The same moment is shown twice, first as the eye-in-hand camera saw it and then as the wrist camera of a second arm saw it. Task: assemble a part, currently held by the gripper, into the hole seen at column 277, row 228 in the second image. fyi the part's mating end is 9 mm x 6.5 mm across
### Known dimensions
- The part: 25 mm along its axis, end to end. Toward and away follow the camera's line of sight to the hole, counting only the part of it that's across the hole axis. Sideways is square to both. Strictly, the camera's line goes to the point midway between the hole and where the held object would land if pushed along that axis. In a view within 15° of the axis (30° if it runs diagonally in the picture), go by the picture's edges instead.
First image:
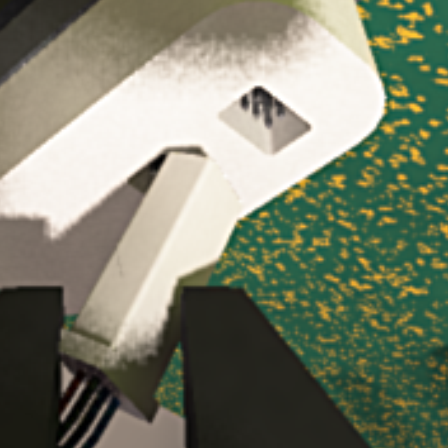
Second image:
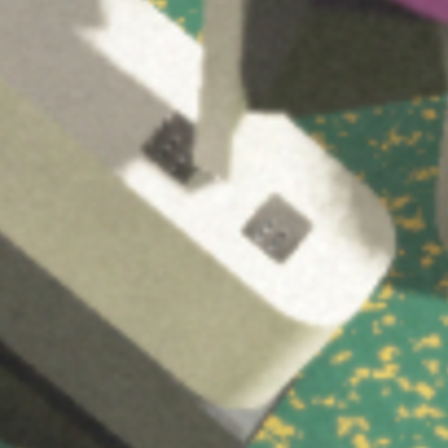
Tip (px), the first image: [207, 177]
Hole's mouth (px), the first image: [264, 121]
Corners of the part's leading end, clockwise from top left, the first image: [168, 149], [213, 156], [246, 206], [201, 196]
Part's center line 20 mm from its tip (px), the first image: [123, 339]
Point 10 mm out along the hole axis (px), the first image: [273, 189]
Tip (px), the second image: [236, 164]
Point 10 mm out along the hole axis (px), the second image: [316, 183]
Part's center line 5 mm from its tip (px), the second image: [239, 127]
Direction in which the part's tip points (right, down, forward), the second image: [-0.09, 0.80, 0.59]
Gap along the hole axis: 3.2 mm
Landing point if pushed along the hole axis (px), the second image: [224, 178]
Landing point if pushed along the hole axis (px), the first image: [206, 156]

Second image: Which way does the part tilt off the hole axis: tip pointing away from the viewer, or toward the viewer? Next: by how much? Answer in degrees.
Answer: Toward, 10°

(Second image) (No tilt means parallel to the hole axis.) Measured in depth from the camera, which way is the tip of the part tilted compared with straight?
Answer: Toward the camera

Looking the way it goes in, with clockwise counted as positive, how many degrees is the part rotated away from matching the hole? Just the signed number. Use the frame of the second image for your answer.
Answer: +20

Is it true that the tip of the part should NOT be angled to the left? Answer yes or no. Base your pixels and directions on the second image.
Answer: no

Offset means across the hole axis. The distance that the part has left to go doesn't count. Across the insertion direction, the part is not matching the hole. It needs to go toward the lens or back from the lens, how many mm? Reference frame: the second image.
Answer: Toward the lens, 0.7 mm.

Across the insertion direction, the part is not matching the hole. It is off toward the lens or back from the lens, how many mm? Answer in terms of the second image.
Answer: Back from the lens, 0.7 mm.

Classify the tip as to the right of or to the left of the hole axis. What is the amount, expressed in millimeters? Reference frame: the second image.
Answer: Left, 8.8 mm

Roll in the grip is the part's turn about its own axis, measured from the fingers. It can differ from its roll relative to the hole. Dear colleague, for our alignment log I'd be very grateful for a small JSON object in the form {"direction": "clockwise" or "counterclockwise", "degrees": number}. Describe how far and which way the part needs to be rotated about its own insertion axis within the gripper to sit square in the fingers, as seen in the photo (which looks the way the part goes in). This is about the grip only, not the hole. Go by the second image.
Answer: {"direction": "clockwise", "degrees": 33}

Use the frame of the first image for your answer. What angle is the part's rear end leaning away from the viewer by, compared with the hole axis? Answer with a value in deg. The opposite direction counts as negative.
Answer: +13

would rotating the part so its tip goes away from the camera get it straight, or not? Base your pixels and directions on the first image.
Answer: yes
